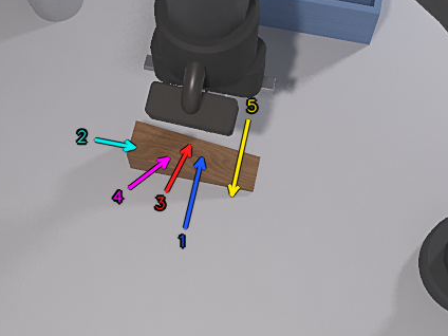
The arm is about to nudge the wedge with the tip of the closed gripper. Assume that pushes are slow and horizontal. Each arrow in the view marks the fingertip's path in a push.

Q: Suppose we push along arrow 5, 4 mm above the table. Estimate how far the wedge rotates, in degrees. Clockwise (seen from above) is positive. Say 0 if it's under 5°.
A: 37
